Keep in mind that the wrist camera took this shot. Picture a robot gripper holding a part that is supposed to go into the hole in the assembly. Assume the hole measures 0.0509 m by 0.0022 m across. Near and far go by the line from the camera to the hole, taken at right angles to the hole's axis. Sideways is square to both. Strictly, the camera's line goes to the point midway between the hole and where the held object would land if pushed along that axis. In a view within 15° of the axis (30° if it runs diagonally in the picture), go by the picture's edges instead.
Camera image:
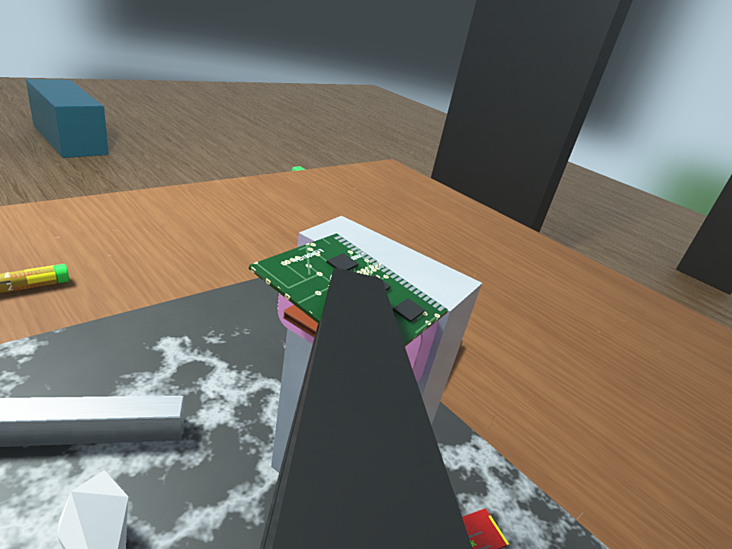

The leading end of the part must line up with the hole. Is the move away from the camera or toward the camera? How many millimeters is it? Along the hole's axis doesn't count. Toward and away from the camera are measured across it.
Away, 50.3 mm
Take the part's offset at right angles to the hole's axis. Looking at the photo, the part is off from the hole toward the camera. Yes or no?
Yes
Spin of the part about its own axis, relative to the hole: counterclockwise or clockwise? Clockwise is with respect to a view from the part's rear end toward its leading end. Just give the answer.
Clockwise
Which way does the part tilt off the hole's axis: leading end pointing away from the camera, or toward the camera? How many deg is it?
Away, 2.5°
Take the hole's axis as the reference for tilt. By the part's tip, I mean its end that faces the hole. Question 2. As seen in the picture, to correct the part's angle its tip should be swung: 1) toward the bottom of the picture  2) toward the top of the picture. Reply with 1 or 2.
2
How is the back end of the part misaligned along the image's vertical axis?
Tilted up
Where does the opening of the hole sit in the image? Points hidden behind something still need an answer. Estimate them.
(329, 343)
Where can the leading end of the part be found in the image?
(389, 271)
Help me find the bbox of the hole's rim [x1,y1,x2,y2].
[284, 313, 378, 375]
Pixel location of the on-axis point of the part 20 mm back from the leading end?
(356, 288)
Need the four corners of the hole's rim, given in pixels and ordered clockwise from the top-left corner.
(285, 313), (378, 371), (377, 375), (284, 317)
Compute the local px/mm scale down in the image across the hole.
2.4
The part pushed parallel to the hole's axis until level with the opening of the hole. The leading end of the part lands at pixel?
(392, 269)
